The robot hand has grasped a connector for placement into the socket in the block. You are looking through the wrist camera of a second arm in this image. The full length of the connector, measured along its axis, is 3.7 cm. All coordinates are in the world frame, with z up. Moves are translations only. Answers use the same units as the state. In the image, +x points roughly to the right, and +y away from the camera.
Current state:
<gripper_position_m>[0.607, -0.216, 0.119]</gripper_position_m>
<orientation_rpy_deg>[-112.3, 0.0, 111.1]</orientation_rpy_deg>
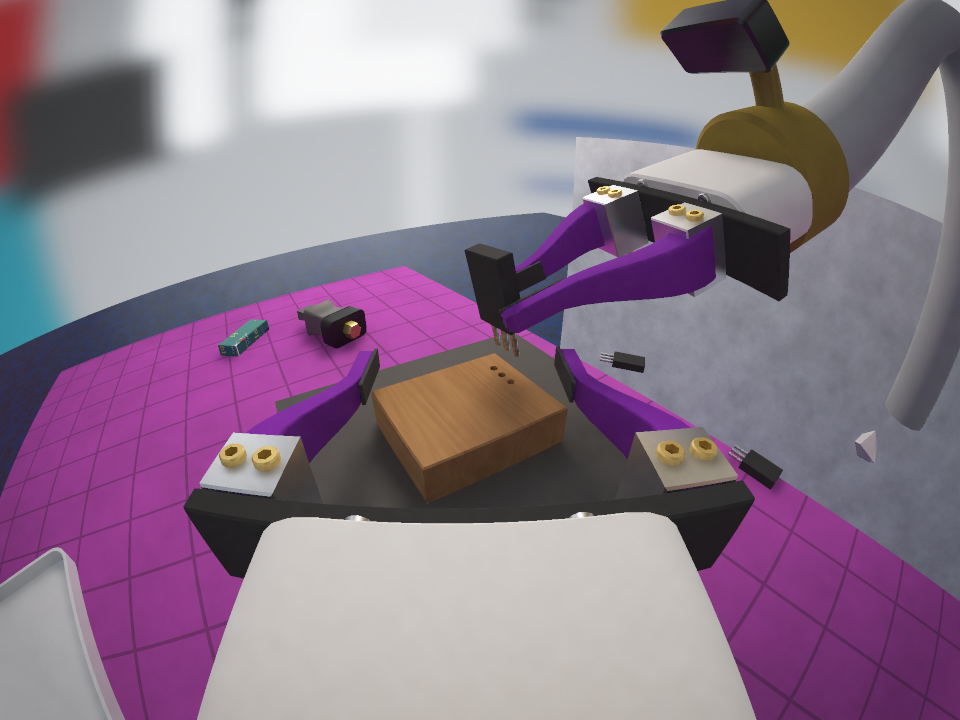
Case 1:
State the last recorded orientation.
[-112.3, 0.0, 111.1]
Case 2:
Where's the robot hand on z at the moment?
0.119 m
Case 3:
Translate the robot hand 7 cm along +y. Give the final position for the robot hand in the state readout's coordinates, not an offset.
[0.607, -0.146, 0.119]
